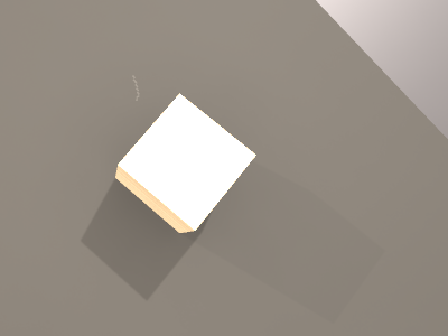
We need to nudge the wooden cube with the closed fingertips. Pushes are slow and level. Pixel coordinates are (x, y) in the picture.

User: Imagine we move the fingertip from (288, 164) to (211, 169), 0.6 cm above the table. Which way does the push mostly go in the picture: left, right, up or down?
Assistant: left

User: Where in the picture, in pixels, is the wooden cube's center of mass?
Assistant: (179, 167)

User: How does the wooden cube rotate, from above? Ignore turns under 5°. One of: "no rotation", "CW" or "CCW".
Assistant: no rotation
